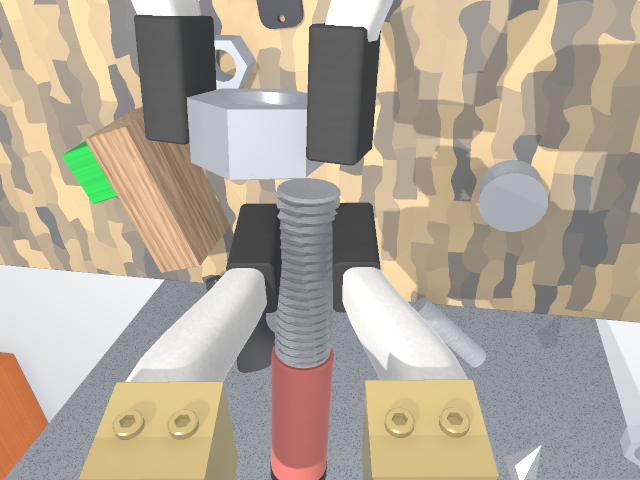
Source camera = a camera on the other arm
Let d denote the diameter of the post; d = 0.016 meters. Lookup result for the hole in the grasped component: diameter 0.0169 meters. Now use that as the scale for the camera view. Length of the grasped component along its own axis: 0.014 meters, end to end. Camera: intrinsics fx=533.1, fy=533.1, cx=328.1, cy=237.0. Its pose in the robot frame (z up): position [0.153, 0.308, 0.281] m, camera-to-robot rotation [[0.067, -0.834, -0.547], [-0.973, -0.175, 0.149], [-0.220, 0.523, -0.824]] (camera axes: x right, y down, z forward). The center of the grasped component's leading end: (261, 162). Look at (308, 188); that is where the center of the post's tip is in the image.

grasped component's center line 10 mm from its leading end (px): (261, 115)
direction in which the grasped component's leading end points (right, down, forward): [-0.04, 0.92, 0.40]
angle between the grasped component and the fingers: 0°
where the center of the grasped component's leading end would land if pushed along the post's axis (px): (261, 201)
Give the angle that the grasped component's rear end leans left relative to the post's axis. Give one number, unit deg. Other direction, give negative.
0
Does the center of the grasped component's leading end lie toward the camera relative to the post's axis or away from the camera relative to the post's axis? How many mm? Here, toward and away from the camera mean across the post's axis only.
toward, 9.3 mm
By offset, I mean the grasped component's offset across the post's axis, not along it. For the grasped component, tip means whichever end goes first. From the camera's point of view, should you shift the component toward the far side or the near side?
The far side
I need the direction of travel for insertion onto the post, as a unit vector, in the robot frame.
[-0.99, -0.04, 0.12]
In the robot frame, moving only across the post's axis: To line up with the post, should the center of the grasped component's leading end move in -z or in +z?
-z
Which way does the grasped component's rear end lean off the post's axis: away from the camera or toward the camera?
away
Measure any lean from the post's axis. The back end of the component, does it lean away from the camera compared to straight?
Yes
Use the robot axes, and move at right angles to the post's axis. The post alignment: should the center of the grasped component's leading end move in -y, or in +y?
-y
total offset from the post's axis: 14.3 mm
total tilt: 2°
